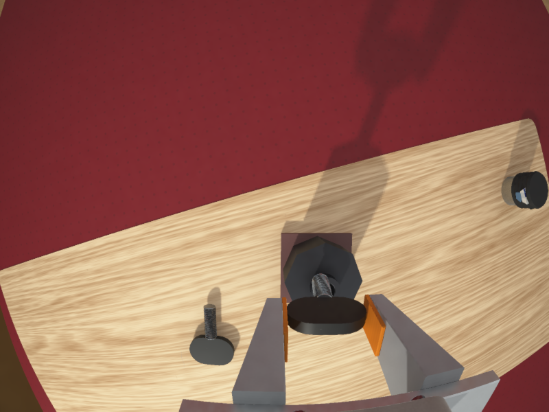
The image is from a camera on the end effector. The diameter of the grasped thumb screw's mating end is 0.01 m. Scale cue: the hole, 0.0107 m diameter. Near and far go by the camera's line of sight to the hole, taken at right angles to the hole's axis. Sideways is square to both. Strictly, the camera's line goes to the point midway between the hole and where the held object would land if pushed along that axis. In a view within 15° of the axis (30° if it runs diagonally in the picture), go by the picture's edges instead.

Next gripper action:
Tilt the grasped thumb screw's back end 7.3 degrees right and 4.8 degrees towards the camera, pivoting on its tip. Shift the grasped thumb screw 8.1 mm away from the camera. Then push it straight in.
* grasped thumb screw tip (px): [320, 280]
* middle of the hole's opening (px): [326, 291]
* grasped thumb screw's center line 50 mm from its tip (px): [328, 325]
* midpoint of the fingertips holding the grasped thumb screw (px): [325, 310]
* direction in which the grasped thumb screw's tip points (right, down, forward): [0.08, -0.15, 0.99]
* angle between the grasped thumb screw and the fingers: 5.9 degrees
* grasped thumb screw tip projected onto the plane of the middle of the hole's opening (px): [319, 280]
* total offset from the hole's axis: 8.1 mm
